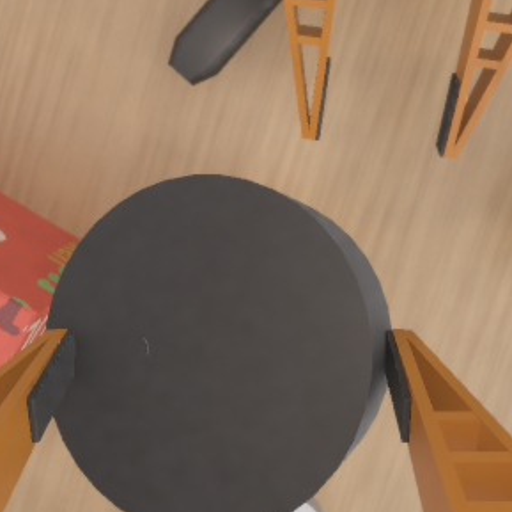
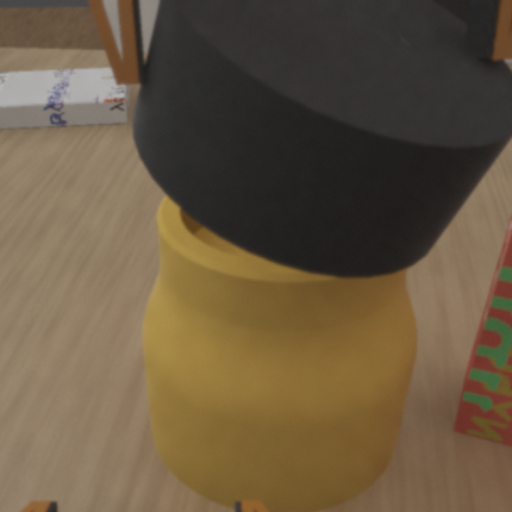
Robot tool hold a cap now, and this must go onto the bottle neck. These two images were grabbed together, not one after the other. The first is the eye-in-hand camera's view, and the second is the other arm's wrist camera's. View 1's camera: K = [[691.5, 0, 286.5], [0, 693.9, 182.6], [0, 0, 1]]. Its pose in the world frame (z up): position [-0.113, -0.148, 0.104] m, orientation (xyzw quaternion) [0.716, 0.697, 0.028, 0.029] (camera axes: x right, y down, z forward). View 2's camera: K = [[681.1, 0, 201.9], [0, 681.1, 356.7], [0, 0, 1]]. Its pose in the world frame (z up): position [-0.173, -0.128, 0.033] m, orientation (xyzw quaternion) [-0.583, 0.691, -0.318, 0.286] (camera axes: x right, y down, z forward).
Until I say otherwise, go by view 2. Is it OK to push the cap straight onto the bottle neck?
No. Tilt the cap's rear end 18.7 deg left and 8.9 deg away from the camera, pivoting on its leading end. Shift the cap 0.7 mm left and 9.2 mm away from the camera. Then guide it straight on.
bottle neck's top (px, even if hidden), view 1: [241, 366]
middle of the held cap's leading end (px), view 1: [246, 338]
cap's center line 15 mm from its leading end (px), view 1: [212, 345]
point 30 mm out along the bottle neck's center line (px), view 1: [227, 438]
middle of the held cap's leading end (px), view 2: [291, 161]
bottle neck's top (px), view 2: [284, 207]
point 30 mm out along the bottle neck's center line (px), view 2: [295, 18]
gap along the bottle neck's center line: 12.3 mm
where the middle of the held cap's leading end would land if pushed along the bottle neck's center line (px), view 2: [287, 233]
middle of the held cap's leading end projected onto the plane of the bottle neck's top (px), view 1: [250, 318]
